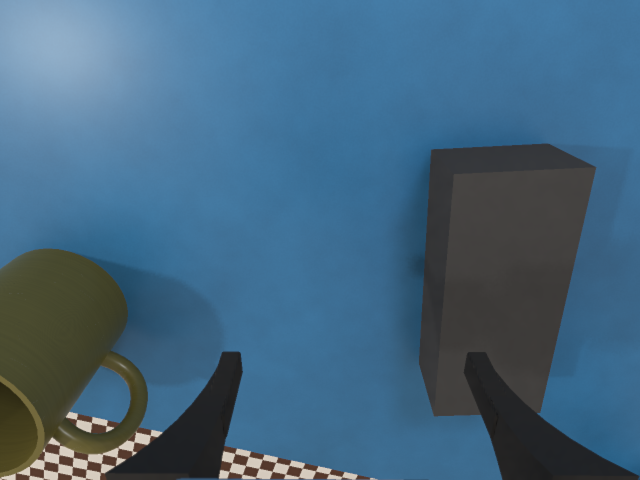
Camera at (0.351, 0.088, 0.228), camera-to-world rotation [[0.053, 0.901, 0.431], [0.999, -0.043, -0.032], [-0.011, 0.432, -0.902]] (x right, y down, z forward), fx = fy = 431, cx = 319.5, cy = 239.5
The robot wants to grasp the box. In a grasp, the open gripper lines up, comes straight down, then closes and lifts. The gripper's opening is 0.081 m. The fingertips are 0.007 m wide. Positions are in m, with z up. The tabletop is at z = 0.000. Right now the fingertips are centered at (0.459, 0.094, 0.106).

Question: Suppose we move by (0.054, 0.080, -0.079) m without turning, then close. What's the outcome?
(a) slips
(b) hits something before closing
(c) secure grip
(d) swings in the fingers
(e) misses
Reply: c
